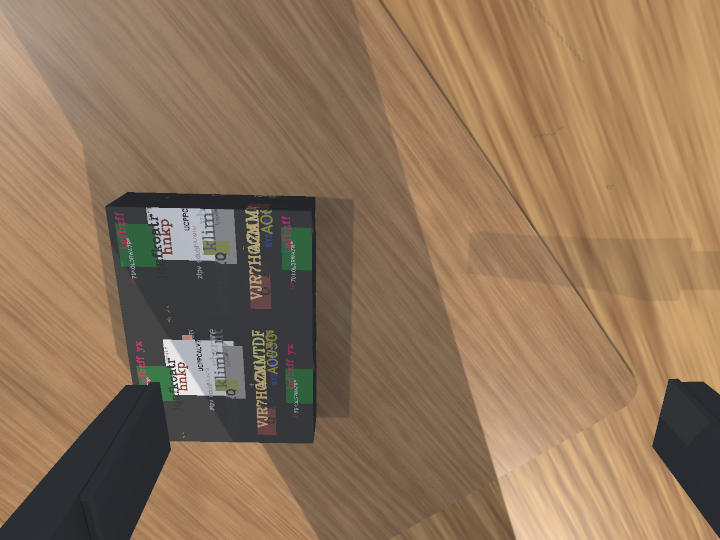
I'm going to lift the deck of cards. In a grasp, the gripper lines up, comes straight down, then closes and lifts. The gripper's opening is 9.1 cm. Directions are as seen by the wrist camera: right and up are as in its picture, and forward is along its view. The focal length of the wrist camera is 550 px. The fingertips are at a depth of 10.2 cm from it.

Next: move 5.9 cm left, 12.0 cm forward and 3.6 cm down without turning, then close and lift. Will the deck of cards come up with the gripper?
Yes

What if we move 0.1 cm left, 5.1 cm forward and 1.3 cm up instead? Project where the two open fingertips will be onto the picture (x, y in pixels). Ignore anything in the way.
(227, 319) and (555, 317)
